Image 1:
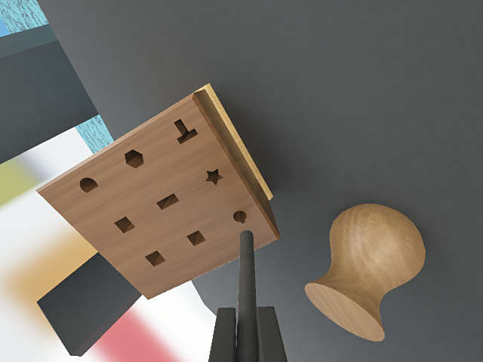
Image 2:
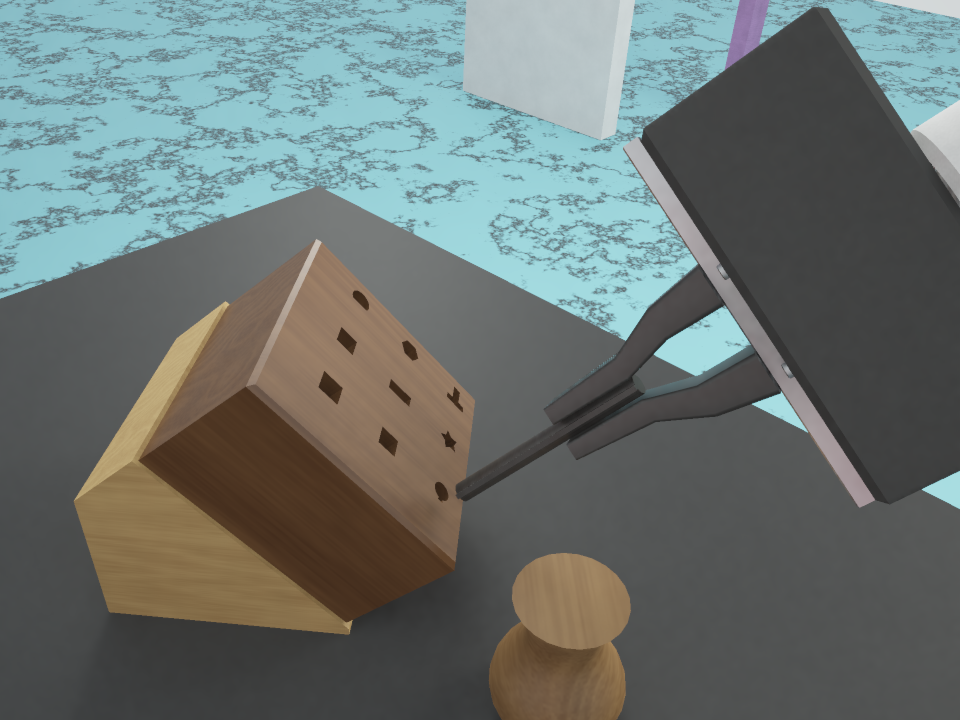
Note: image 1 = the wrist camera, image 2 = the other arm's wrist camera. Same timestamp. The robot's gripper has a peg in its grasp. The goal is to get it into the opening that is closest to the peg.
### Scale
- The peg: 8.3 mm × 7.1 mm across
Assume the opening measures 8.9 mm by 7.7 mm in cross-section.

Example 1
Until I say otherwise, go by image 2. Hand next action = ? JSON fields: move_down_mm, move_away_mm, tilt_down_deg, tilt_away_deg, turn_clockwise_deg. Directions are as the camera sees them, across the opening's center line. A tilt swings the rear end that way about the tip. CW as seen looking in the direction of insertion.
{"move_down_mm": -3.8, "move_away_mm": 5.2, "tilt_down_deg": 3, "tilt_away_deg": 3, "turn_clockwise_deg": -27}
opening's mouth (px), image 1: (239, 216)
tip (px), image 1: (246, 235)
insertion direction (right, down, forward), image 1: [-0.04, -0.39, 0.92]
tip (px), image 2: (462, 492)
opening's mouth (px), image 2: (441, 491)
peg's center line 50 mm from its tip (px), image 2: (570, 425)
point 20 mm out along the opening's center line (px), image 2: (484, 468)
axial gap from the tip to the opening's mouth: 10 mm
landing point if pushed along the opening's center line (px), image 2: (439, 504)
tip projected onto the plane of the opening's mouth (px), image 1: (245, 224)
